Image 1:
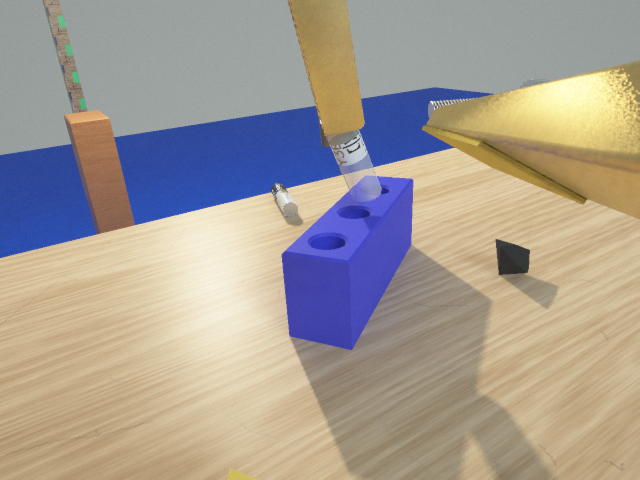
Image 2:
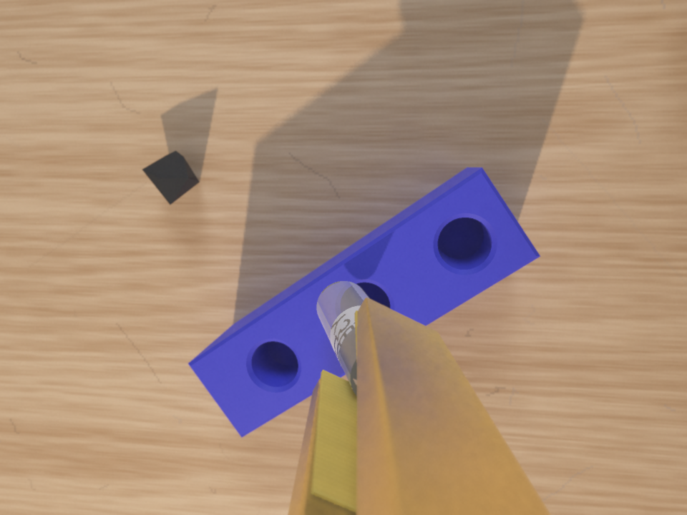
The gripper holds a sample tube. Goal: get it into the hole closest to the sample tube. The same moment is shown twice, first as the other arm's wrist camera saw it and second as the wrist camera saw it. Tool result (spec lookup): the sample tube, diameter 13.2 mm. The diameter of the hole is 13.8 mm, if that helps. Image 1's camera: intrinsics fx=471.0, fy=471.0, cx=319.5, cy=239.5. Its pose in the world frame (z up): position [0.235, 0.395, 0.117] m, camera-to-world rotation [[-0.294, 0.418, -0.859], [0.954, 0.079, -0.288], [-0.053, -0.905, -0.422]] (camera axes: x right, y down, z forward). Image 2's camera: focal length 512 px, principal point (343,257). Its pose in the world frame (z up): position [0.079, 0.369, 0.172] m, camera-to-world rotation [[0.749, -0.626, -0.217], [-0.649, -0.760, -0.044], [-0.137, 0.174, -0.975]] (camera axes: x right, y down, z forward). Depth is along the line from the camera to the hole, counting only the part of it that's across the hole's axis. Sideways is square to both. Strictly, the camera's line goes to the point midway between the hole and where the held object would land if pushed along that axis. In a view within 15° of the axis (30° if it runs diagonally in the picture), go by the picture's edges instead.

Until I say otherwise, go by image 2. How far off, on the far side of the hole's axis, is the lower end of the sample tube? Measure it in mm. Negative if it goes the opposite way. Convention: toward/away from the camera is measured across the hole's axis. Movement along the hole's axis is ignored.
-0.5

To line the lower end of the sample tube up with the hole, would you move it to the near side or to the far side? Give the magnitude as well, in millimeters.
far side, 0.5 mm

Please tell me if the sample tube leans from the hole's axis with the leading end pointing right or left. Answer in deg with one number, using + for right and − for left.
-21
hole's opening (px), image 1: (354,211)
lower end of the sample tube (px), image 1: (367,195)
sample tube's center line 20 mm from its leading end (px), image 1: (351,155)
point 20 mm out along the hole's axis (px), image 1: (353,168)
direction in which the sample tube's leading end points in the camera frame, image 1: [0.39, 0.78, 0.49]
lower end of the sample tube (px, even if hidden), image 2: (341,304)
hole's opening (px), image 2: (364,308)
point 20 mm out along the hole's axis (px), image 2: (356,331)
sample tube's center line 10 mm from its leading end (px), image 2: (350,318)
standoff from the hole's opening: 7.2 mm
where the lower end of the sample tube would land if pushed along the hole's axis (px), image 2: (345,297)
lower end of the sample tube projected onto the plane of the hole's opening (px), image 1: (368,210)
